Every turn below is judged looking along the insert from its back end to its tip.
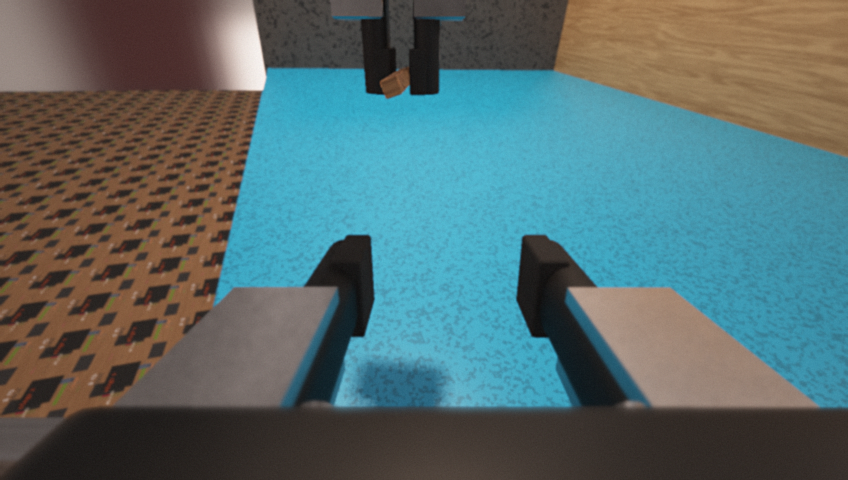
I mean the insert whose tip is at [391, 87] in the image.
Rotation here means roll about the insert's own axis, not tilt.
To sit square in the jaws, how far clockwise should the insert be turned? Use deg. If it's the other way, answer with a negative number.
-19
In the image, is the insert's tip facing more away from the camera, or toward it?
Toward
